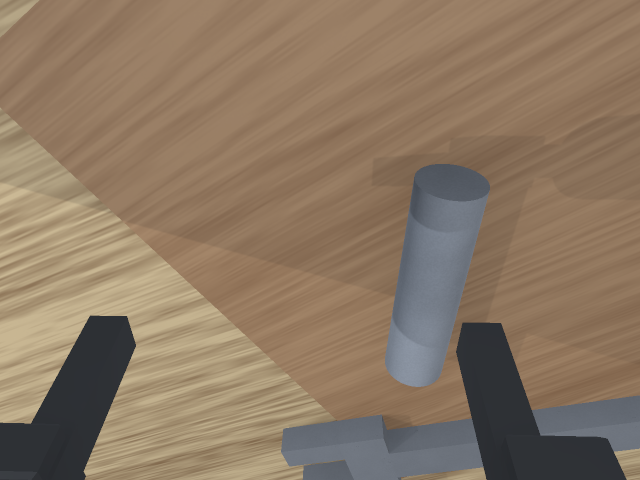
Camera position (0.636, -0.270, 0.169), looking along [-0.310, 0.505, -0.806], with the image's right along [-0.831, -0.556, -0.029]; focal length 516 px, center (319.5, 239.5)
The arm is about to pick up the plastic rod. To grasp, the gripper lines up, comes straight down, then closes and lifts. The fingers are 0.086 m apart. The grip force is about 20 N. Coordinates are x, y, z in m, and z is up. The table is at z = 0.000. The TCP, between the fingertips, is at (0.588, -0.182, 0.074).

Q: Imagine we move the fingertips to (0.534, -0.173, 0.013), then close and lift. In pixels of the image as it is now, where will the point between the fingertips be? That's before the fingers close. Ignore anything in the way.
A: (407, 286)

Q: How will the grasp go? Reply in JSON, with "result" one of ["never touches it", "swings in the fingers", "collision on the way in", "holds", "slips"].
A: {"result": "holds"}

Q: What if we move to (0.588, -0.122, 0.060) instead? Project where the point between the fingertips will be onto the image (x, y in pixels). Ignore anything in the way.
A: (204, 402)
